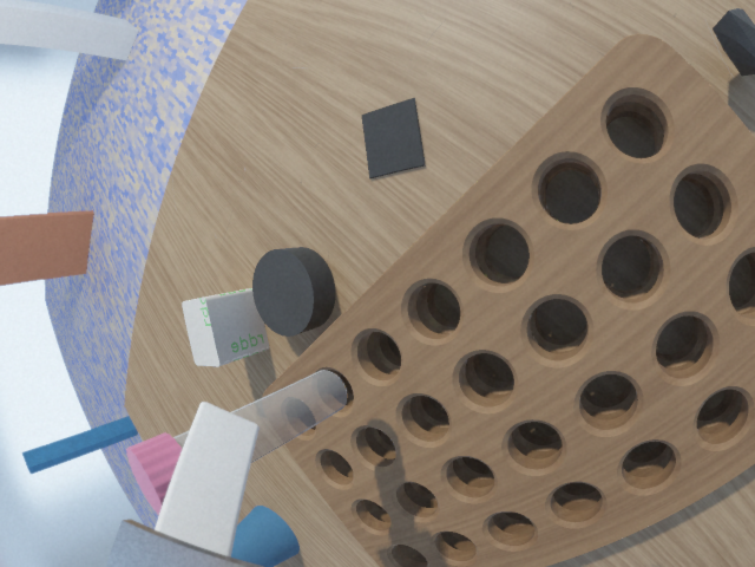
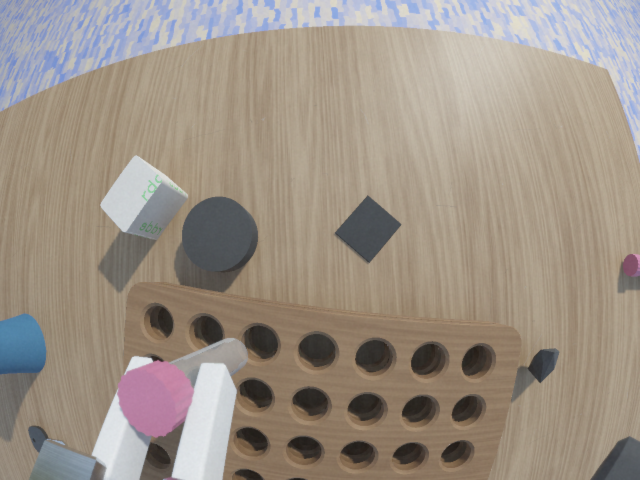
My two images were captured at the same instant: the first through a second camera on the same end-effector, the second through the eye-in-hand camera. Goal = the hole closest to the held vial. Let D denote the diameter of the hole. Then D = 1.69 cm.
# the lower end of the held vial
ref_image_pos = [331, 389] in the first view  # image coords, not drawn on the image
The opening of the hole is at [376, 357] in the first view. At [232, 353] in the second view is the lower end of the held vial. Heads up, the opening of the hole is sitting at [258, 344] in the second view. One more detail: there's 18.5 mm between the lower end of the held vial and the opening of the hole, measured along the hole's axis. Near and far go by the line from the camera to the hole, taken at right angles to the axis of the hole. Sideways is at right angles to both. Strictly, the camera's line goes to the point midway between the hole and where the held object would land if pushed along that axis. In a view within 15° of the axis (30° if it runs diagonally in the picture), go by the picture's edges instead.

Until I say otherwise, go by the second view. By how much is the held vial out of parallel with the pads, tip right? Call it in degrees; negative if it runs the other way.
3

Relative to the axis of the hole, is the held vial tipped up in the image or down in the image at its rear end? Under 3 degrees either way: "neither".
neither

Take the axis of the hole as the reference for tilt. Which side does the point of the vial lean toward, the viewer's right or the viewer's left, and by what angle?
The viewer's right, 3°

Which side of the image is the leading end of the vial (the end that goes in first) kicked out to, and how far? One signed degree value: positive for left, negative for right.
-3°

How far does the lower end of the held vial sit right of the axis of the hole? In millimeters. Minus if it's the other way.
-6.4

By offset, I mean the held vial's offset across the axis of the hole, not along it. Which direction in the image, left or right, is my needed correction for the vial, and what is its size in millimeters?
Right, 6.4 mm
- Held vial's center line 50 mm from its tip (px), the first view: [183, 466]
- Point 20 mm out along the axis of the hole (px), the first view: [338, 378]
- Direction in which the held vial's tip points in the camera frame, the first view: [0.55, -0.15, 0.82]
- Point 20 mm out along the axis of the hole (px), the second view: [247, 355]
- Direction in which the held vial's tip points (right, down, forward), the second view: [0.06, 0.15, 0.99]
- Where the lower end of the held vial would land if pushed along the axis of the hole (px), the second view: [244, 344]
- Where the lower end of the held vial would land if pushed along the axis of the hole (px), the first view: [365, 369]

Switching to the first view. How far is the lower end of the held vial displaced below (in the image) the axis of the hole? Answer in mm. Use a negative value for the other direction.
1.7
